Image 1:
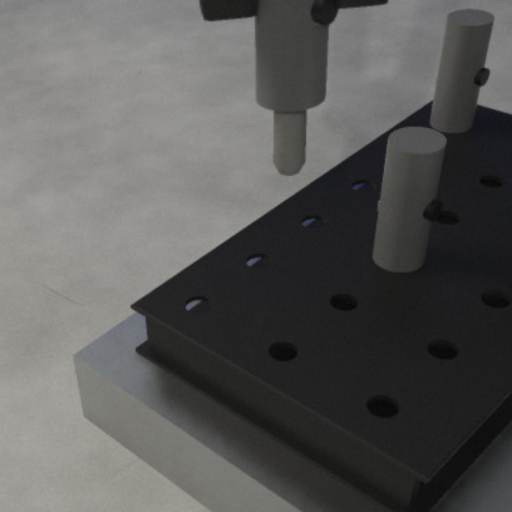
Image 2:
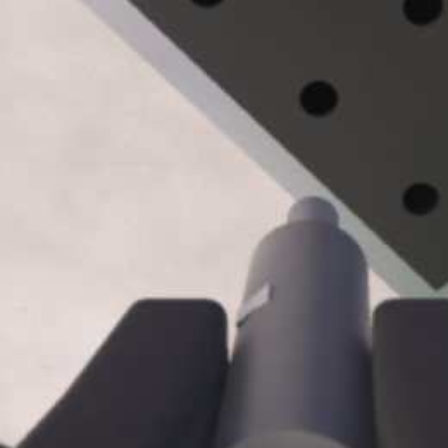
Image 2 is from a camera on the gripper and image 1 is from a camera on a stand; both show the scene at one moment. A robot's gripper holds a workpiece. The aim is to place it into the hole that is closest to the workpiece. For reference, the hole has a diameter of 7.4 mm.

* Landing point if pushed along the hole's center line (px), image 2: [318, 82]
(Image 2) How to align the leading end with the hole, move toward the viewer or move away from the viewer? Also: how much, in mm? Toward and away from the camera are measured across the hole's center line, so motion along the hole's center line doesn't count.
Away, 3.2 mm
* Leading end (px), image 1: [289, 170]
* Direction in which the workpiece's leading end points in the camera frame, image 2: [0.02, -0.36, 0.93]
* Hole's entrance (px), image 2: [318, 98]
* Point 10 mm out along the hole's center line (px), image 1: [284, 321]
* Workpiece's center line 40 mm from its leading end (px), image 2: [298, 397]
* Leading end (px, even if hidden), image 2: [313, 212]
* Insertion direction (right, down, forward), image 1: [0.09, 0.75, 0.66]
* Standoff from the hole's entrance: 50.4 mm
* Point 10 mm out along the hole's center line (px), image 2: [318, 119]
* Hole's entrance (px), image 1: [283, 351]
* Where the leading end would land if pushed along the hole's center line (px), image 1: [280, 343]
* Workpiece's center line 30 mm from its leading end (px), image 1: [291, 31]
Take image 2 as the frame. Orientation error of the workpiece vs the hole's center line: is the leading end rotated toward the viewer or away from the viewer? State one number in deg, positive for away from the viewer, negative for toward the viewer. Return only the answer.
2.7
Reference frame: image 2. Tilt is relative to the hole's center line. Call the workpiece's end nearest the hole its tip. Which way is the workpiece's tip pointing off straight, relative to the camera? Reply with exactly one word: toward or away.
away
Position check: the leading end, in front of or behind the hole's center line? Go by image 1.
Behind
